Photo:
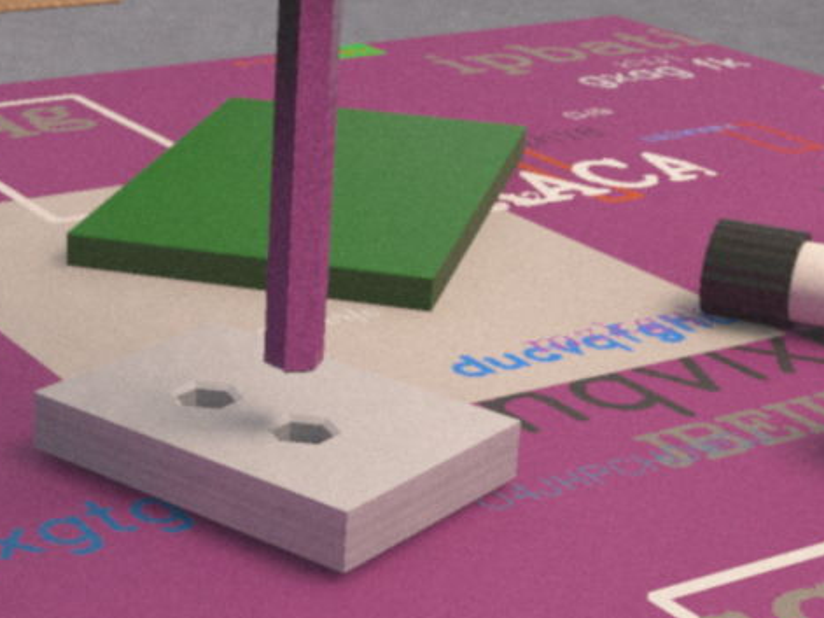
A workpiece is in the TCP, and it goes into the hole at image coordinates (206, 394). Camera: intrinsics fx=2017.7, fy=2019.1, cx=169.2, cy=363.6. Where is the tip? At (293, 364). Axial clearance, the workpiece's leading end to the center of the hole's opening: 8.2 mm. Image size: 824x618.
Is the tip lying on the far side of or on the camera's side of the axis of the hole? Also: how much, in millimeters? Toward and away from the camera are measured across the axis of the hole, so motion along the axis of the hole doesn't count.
9.3 mm to the camera's side

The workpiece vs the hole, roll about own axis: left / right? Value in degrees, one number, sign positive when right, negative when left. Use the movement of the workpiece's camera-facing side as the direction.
22

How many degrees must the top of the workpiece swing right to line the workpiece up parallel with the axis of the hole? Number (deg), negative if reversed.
0
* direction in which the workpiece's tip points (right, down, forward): [-0.02, 0.93, 0.37]
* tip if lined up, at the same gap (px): (208, 332)
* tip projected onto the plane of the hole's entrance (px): (290, 428)
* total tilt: 0°
